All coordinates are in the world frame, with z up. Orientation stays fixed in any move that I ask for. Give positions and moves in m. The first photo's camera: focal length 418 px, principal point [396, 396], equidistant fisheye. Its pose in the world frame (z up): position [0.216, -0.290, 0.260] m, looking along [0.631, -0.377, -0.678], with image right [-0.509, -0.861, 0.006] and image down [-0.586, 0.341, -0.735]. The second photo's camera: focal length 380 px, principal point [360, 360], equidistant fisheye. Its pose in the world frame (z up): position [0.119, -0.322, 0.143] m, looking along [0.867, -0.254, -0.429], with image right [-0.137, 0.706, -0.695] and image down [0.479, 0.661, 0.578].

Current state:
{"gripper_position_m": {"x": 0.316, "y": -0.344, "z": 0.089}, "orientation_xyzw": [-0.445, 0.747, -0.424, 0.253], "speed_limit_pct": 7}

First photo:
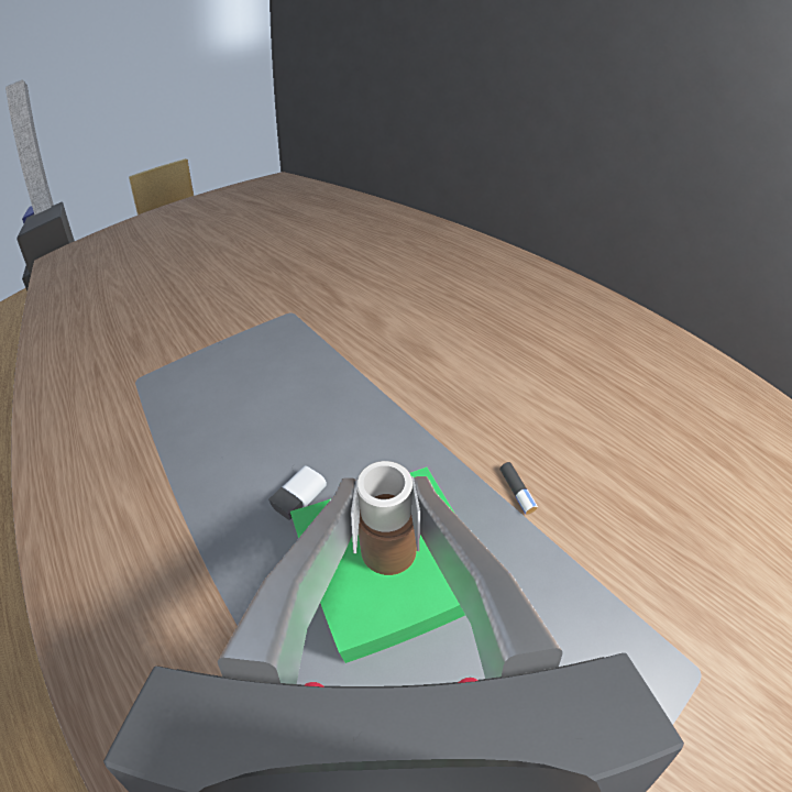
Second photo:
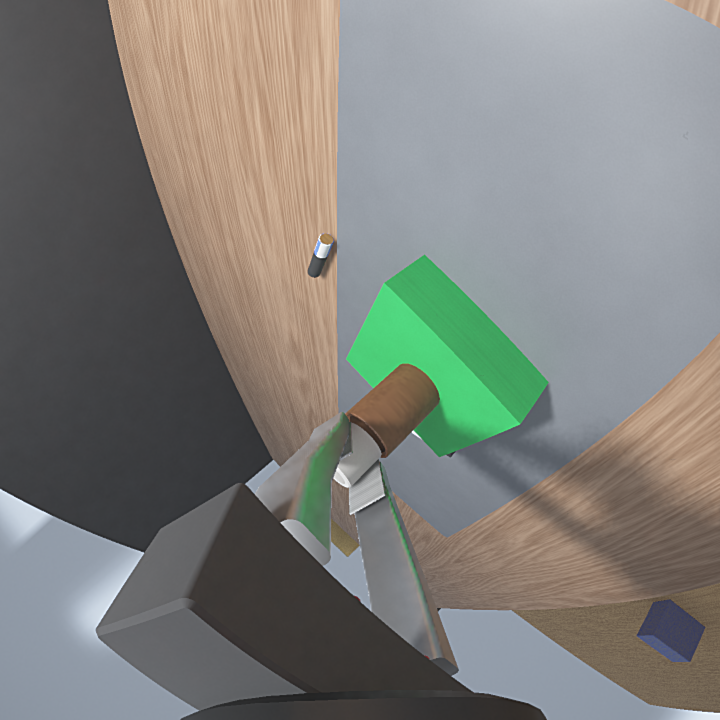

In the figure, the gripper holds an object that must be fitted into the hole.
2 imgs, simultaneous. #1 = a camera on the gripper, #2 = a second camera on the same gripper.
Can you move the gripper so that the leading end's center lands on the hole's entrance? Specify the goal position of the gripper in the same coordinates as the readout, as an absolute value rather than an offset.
{"x": 0.315, "y": -0.345, "z": 0.087}
